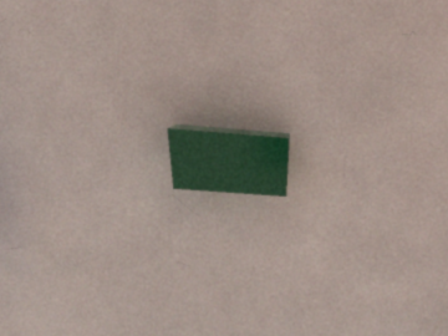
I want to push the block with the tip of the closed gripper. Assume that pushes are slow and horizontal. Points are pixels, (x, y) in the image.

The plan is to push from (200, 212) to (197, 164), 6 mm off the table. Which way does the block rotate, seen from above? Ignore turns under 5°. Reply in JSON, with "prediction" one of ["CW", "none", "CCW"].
{"prediction": "CW"}
